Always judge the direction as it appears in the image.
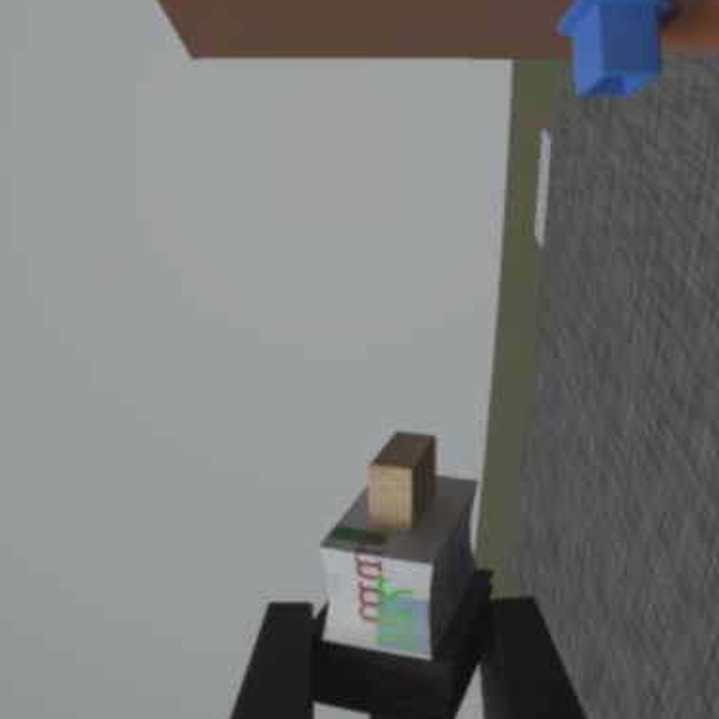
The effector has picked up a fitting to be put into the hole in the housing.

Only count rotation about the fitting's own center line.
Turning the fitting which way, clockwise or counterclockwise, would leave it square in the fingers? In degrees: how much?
Counterclockwise, 21.5°
